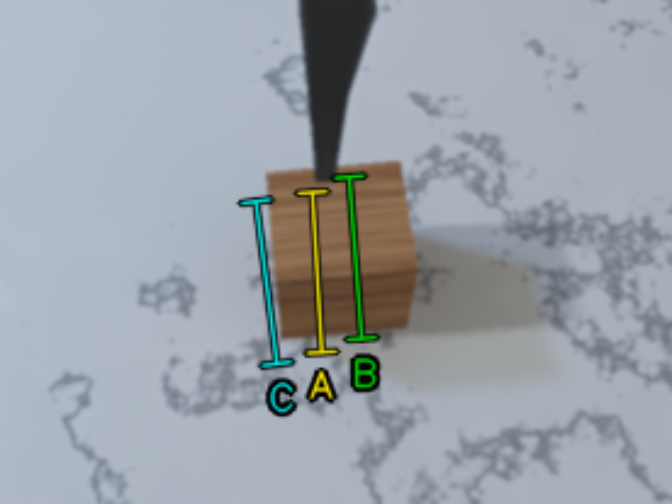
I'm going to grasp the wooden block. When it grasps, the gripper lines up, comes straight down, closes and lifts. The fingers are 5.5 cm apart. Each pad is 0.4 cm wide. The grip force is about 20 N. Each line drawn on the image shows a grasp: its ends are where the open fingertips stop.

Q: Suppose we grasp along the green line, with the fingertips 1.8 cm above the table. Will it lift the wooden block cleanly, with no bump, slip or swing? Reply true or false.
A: true
